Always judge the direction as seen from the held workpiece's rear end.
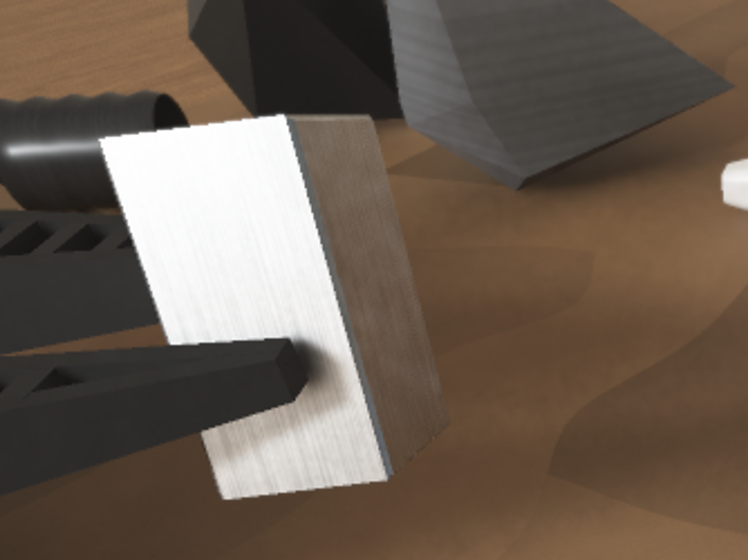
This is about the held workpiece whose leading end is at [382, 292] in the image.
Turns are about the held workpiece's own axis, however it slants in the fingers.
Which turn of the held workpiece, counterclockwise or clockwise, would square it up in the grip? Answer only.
clockwise
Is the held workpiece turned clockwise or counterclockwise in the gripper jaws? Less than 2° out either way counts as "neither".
counterclockwise
